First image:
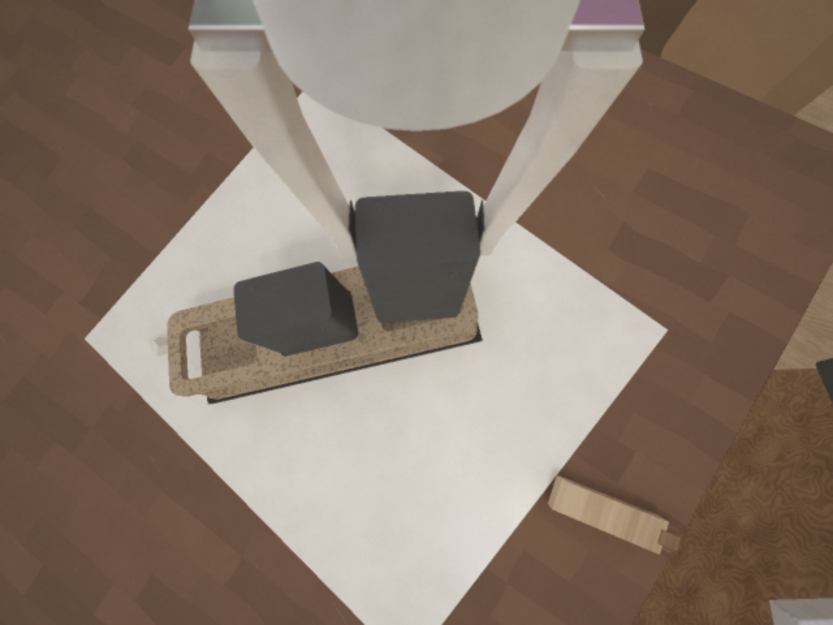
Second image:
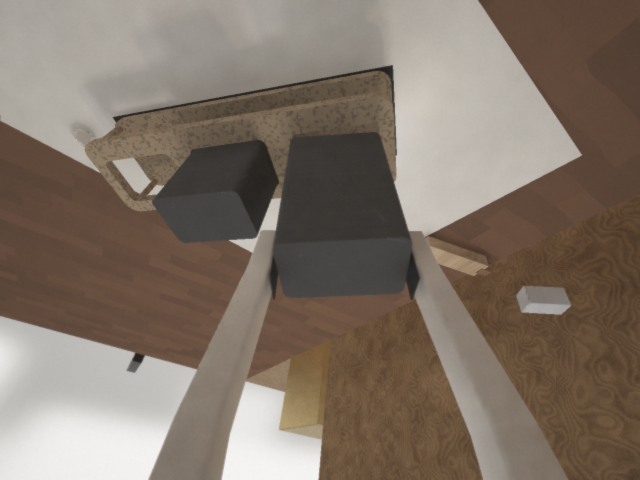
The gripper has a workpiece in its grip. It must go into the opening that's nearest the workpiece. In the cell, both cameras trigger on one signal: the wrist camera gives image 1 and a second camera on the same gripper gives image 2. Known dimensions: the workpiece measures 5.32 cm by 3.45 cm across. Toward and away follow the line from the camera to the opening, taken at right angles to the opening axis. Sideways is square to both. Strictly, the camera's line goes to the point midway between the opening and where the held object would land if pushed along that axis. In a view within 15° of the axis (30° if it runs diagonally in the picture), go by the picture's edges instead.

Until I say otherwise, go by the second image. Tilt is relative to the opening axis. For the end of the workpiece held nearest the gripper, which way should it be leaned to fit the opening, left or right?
left
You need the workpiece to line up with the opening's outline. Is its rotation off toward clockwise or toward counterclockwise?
It's off toward clockwise.
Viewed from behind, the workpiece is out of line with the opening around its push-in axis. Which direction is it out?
Clockwise
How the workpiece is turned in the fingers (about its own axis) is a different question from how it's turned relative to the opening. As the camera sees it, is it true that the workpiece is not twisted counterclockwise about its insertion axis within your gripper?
No
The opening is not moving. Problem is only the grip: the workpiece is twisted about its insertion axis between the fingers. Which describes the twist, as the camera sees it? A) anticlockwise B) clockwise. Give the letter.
A
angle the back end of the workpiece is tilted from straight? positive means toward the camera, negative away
+2.5°
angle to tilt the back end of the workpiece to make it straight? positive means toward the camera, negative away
-2.5°
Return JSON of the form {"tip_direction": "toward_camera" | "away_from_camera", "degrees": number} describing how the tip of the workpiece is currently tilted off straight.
{"tip_direction": "away_from_camera", "degrees": 2.5}
